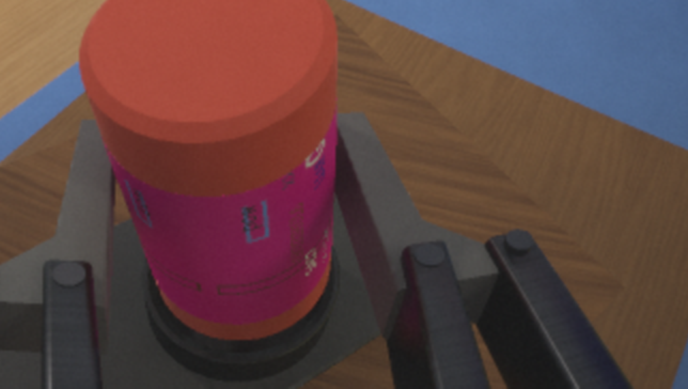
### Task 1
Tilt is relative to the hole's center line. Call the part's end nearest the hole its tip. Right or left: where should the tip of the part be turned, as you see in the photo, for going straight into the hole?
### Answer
left

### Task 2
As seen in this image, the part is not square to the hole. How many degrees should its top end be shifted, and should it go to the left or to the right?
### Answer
6 degrees, to the right

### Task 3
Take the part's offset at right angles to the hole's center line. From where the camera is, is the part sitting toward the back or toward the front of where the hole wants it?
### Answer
front
